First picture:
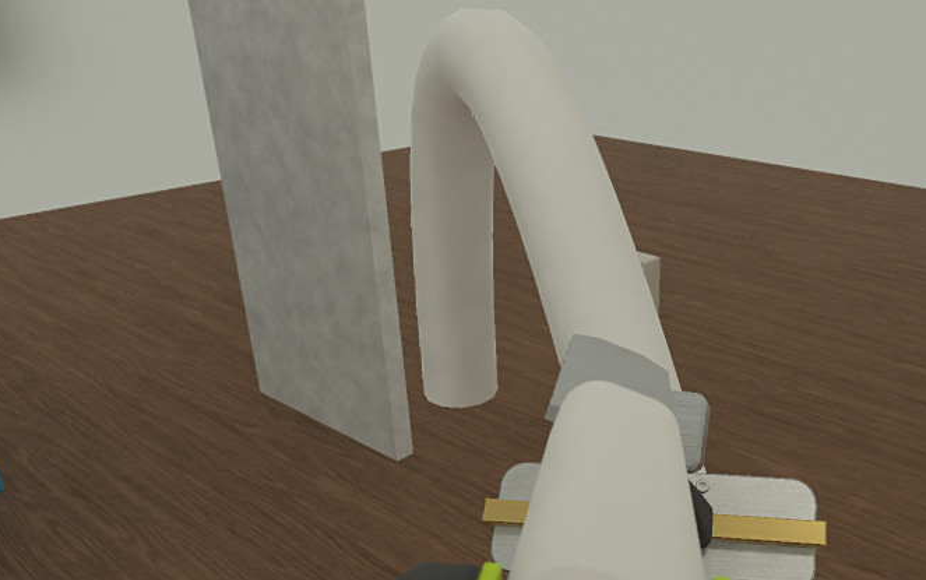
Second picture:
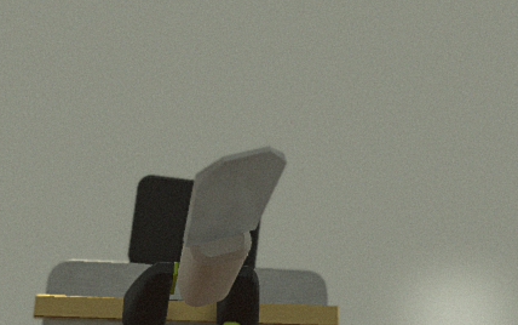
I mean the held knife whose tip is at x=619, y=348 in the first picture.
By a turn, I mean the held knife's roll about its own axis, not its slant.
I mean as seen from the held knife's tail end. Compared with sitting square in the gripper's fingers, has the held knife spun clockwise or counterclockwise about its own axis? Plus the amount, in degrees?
18° clockwise
